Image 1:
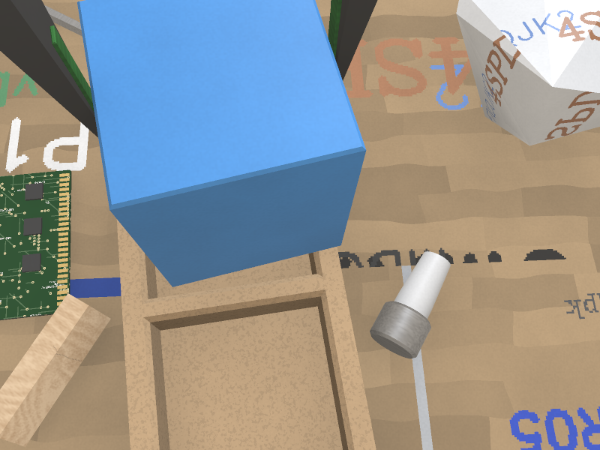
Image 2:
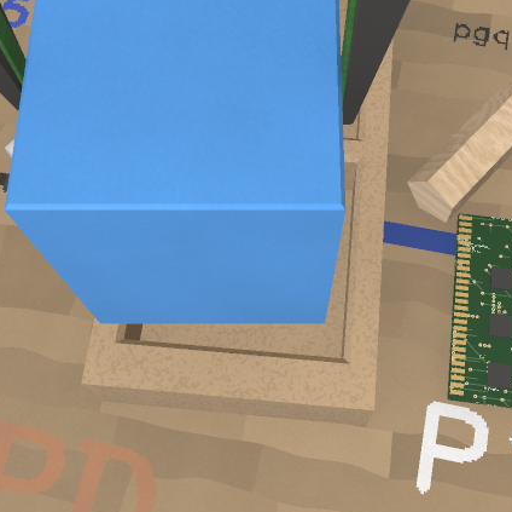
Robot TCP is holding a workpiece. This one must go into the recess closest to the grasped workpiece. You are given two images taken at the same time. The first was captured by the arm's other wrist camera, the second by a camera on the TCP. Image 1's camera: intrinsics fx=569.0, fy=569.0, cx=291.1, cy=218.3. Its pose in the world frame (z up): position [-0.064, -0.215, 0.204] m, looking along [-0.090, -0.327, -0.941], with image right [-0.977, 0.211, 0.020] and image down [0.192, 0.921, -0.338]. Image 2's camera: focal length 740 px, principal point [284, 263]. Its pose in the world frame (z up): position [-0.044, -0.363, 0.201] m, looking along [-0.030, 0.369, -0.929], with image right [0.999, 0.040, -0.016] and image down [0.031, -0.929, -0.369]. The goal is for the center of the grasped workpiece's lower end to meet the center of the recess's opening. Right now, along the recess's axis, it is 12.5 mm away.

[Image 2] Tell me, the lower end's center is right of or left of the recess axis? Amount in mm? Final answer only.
6.0 mm left
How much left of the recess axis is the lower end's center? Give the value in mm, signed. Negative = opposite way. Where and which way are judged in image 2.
6.0
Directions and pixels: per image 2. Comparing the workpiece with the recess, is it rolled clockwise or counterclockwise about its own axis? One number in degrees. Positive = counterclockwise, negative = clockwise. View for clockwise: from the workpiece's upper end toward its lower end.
5
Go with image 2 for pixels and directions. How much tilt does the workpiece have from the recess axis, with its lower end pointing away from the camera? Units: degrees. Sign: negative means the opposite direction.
1
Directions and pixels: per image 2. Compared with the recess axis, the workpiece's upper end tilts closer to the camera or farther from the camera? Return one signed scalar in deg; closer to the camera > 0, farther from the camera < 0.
1
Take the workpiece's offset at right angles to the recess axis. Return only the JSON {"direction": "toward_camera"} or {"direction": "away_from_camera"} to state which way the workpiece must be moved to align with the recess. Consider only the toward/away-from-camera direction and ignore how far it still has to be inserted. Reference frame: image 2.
{"direction": "toward_camera"}
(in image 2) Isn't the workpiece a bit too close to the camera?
No
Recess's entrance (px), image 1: [223, 206]
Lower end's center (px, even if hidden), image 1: [239, 190]
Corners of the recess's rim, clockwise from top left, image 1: [135, 144], [290, 124], [317, 272], [147, 298]
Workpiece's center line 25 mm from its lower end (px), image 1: [231, 154]
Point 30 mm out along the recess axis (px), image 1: [213, 169]
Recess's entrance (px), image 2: [245, 244]
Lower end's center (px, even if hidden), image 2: [216, 221]
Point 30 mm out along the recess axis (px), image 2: [236, 191]
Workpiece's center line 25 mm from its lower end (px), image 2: [206, 174]
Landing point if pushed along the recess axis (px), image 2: [221, 241]
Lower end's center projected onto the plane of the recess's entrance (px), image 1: [241, 204]
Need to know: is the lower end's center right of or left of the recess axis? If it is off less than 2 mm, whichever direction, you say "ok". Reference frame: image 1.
Right
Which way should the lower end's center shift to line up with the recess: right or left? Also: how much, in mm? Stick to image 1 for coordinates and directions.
6.3 mm left
